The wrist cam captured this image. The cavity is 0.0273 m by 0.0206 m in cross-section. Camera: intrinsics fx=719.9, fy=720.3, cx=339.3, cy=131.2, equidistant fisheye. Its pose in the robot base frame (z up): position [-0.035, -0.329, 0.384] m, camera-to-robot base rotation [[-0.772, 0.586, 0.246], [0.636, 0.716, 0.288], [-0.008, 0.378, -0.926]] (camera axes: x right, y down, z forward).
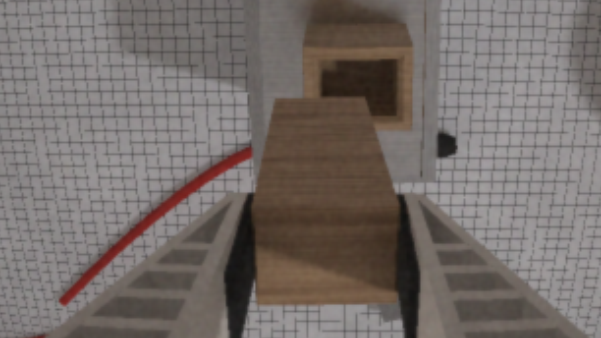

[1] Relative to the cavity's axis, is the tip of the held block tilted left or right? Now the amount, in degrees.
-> 2.5° left
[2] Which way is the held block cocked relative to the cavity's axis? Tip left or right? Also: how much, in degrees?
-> 2.5° left
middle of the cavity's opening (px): (358, 90)
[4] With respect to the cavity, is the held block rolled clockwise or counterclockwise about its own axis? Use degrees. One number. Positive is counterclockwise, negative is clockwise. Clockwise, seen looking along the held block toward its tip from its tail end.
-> -0.9
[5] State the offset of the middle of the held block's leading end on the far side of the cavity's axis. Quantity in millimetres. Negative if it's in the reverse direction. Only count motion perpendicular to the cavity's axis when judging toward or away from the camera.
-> 0
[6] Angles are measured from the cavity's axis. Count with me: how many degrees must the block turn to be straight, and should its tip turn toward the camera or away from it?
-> 6.8 degrees, toward the camera.
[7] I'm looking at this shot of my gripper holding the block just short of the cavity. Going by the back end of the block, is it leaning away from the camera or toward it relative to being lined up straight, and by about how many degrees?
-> Toward the camera, 6.8°
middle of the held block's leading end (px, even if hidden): (320, 129)
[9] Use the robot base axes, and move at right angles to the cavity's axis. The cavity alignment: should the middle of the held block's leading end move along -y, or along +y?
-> +y
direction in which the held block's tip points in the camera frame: [-0.04, -0.27, 0.96]
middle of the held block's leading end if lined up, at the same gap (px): (360, 130)
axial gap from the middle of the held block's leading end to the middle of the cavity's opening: 37 mm
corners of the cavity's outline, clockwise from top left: (317, 61), (398, 60), (397, 117), (319, 118)
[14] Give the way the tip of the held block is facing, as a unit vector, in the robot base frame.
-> [0.11, 0.06, -0.99]
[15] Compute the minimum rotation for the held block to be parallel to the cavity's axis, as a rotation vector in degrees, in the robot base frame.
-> [-4, 6, 0]
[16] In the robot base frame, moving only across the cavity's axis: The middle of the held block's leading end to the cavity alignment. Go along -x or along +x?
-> -x
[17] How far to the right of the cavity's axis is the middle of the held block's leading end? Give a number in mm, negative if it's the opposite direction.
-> -12
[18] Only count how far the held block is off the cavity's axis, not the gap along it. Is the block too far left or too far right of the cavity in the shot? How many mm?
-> Left, 12 mm
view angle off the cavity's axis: 19.0°
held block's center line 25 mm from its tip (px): (321, 154)
